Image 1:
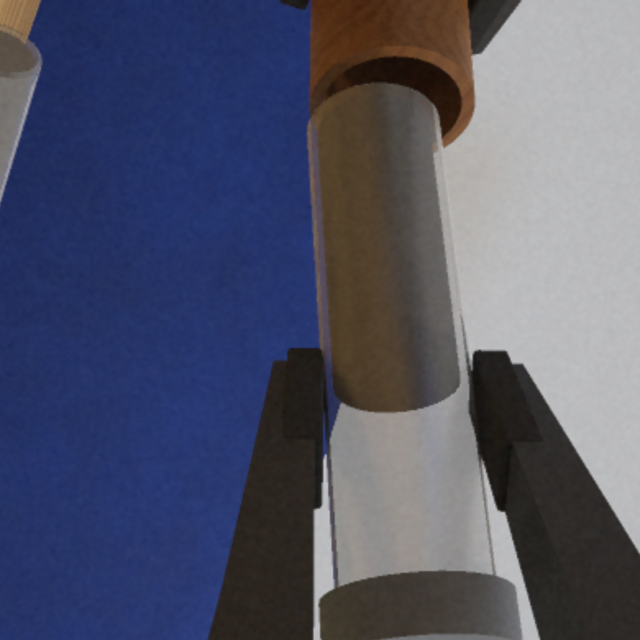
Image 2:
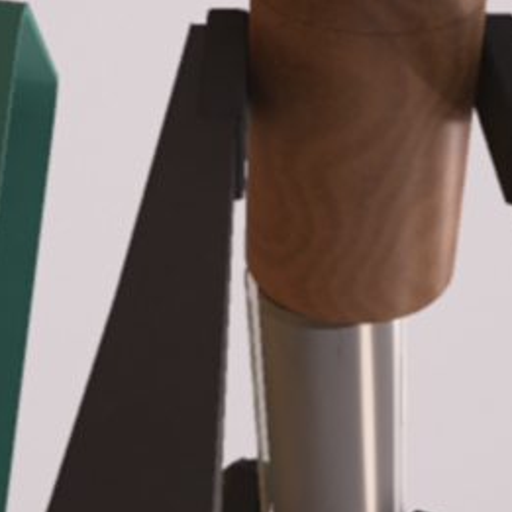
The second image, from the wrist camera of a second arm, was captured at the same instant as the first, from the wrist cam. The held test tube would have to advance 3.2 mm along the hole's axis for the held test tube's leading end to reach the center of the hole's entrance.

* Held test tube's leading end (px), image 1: (372, 124)
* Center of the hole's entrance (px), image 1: (391, 108)
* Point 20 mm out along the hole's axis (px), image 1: (394, 207)
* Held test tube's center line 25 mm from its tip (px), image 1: (384, 256)
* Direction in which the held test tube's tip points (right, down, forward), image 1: [-0.05, -0.90, 0.43]
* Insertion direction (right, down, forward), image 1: [0.02, -0.88, 0.47]
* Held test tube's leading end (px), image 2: (324, 267)
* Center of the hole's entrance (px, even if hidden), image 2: (348, 254)
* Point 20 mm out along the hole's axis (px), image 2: (340, 372)
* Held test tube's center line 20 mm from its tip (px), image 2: (328, 381)
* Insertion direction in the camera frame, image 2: [0.02, -0.87, -0.49]
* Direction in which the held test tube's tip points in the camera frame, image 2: [-0.05, -0.86, -0.50]
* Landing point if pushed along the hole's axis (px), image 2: (325, 247)
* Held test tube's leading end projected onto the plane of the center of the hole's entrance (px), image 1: (372, 108)
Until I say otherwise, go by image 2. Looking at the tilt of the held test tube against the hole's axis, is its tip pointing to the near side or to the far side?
Near side
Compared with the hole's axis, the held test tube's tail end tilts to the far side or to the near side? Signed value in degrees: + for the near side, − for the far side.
-2
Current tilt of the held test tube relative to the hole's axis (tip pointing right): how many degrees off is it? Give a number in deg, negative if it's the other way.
-4
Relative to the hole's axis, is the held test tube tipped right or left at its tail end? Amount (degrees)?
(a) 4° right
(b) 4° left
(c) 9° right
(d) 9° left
a
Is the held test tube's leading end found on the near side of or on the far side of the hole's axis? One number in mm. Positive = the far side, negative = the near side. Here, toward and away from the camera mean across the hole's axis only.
+1.0
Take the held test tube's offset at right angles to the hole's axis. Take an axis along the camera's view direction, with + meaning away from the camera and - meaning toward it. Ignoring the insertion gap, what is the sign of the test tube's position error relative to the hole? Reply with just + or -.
+
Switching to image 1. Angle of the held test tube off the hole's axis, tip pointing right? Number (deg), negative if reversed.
-3
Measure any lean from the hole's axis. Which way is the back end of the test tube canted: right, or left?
It's canted right.
